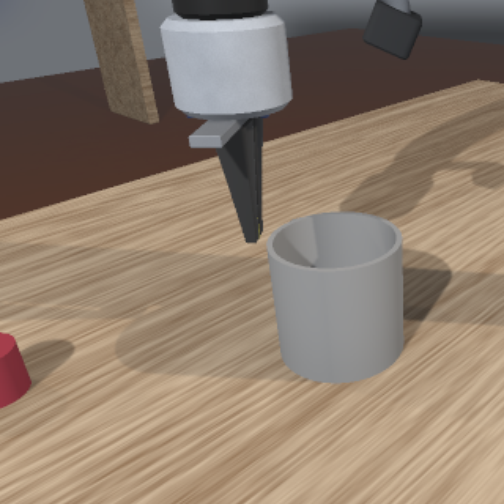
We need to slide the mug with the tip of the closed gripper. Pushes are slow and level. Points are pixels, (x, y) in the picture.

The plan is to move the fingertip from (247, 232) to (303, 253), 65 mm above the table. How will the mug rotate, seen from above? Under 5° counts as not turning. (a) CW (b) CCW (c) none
b
